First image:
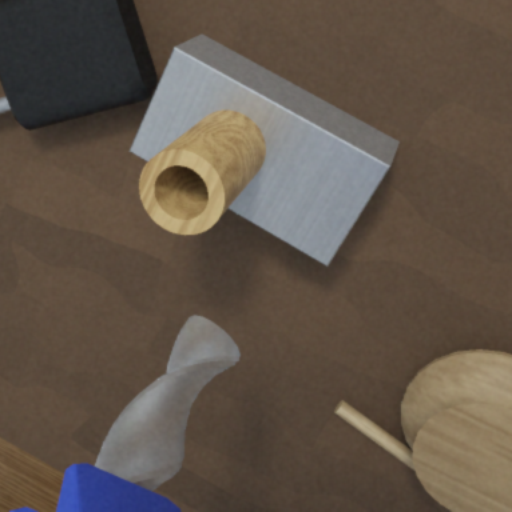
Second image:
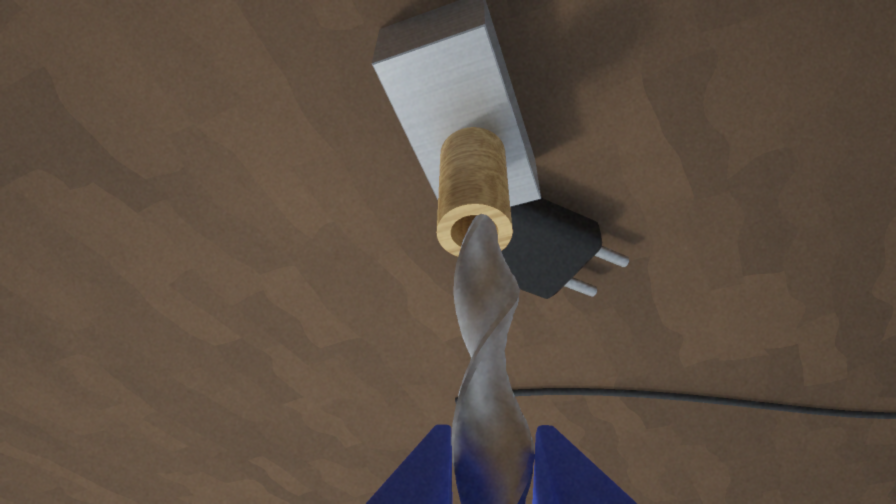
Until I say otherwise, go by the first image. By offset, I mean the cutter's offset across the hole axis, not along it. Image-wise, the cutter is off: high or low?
Low
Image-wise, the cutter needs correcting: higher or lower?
Higher
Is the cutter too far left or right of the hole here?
right
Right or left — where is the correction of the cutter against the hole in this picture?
Left
